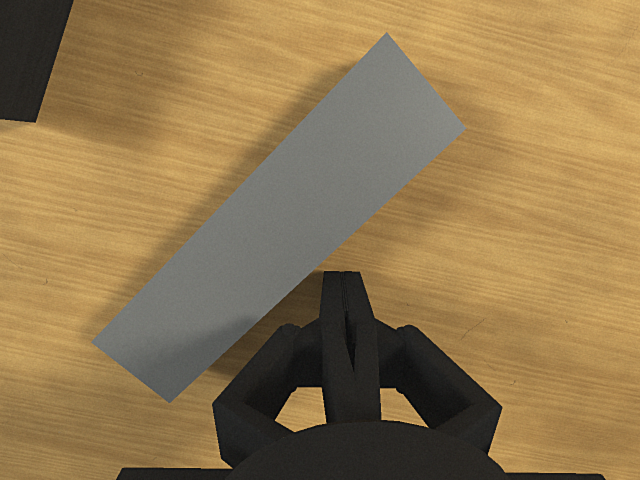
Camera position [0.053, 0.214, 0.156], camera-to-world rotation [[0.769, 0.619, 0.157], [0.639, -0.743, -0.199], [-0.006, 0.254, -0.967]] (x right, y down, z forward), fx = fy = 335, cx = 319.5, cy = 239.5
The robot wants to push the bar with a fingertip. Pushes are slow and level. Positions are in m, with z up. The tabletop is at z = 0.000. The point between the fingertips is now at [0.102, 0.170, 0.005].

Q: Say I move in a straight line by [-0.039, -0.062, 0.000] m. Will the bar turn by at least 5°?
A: Yes.

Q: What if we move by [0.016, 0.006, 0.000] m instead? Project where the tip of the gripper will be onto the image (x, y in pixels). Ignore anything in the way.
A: [374, 300]

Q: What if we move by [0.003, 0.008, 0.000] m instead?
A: [357, 282]

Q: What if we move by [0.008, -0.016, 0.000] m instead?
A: [332, 322]

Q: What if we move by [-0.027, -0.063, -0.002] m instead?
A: [221, 343]
